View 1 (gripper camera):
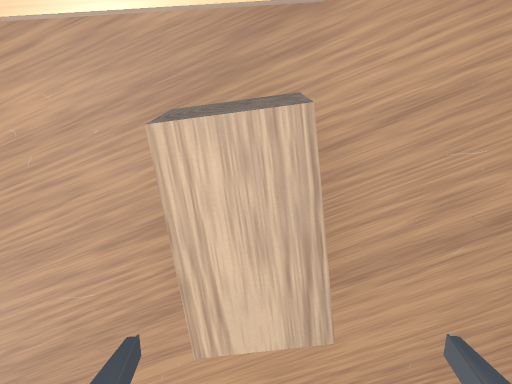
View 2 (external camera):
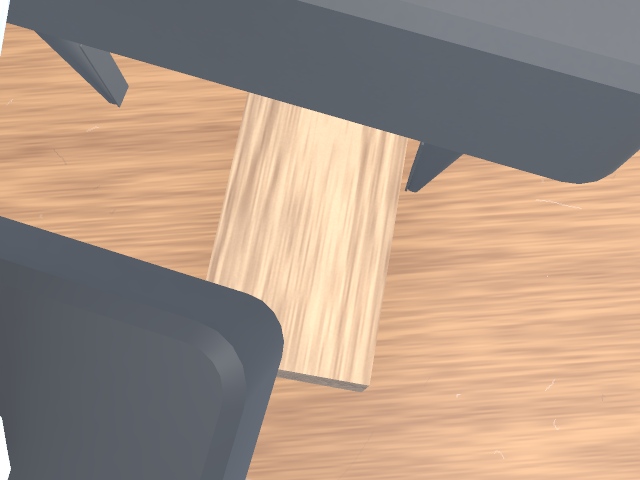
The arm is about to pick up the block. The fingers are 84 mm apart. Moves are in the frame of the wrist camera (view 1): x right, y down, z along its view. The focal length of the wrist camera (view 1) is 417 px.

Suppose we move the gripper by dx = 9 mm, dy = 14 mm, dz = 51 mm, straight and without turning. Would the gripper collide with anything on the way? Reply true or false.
false

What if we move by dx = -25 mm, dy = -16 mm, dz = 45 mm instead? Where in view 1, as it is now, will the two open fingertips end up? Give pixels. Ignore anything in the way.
[108, 261] and [327, 260]

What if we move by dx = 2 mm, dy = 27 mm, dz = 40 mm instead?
[174, 376] and [400, 376]
